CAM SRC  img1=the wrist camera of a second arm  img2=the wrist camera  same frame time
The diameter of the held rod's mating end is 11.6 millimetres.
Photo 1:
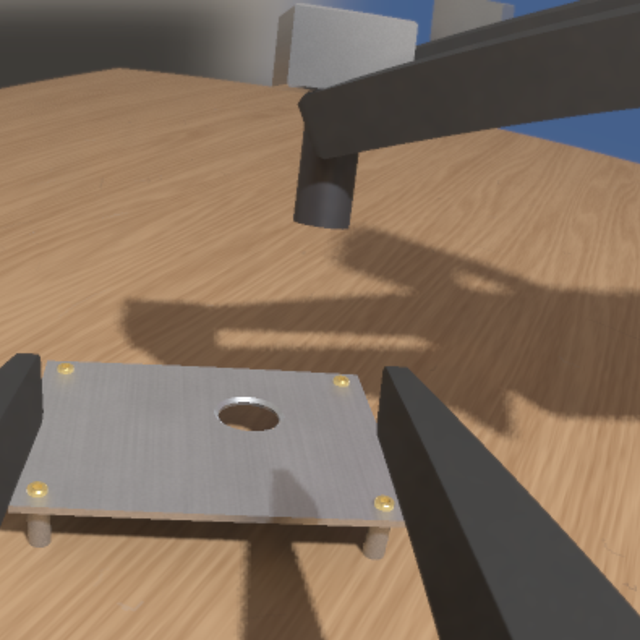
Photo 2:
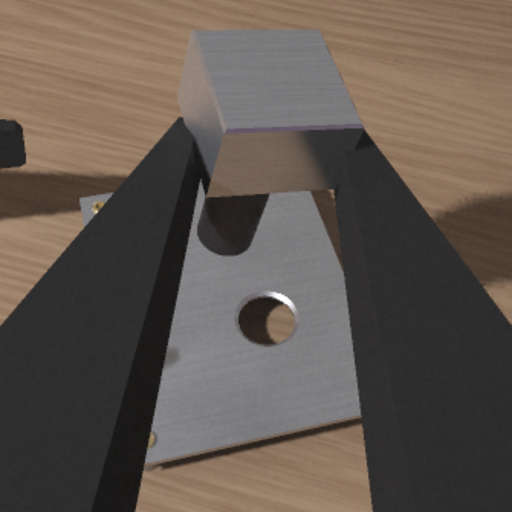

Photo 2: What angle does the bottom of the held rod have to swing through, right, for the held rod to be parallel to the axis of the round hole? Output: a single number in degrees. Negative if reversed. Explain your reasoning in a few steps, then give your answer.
Bottom at (224,232)
30 mm back along its center line: (258,131)
If it were straight, that would be at (229,128)
The difference has a component of 29.1 px right
At about 5.7 px/mm, that's 29.1 / 5.7 = 5.1 mm
Its rear end leans asin(5.1 / 30) = 10° that way, so its bottom points left
=> 10
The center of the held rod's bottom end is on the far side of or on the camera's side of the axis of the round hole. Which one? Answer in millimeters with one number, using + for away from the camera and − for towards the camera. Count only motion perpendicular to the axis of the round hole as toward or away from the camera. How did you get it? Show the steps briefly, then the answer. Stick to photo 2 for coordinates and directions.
Photo 2: bottom at (224,232), round hole at (266,318)
Photo 1: bottom at (321,224), round hole at (249,413)
Let g be the gap along the axis, d the offset away from photo 2's camera, and s the offset to the right in photo 2
s ≈ -11.3 mm
In photo 2 it looks 16.1 mm out along the axis: 0.52 g + 0.85 d + 0.04 s = 16.1
In photo 1 it looks 40.2 mm out along the axis: 0.88 g + 0.1 d + 0.47 s = 40.2
Solving: g = 53.2 mm, d = -13.1 mm
=> -13.1
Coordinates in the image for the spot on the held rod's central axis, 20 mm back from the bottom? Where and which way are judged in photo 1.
(332,128)
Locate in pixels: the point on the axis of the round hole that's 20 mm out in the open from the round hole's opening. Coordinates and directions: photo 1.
(256,338)
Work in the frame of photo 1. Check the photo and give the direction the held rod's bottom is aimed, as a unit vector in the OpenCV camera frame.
[-0.09, 0.92, 0.39]
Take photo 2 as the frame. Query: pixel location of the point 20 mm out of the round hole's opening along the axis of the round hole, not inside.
(272,275)
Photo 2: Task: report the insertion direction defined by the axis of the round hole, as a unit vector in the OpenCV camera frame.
[-0.02, 0.62, 0.78]
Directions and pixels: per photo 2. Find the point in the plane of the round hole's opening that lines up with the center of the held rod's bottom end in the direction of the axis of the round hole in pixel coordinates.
(219,359)
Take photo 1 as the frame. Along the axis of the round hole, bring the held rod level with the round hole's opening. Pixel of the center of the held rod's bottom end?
(292,446)
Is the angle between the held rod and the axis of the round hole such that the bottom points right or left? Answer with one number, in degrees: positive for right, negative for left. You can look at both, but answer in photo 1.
-1
